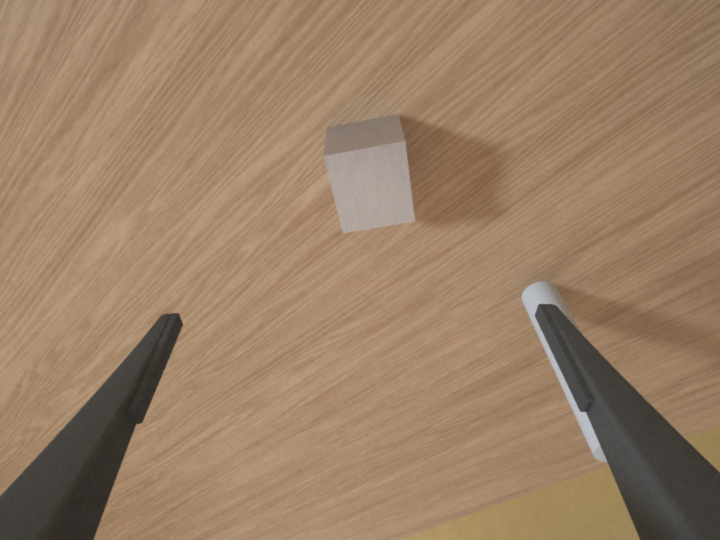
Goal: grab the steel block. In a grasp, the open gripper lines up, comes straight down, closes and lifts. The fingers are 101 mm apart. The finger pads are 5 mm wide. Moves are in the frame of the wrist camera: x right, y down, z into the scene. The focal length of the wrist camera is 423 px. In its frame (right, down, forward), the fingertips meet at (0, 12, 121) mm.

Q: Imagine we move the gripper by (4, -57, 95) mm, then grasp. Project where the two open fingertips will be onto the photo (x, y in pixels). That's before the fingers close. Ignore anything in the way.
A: (268, 184) and (466, 179)

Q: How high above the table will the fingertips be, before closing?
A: 31 mm

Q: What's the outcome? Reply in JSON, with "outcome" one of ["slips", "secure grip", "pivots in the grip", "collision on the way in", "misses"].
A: {"outcome": "secure grip"}
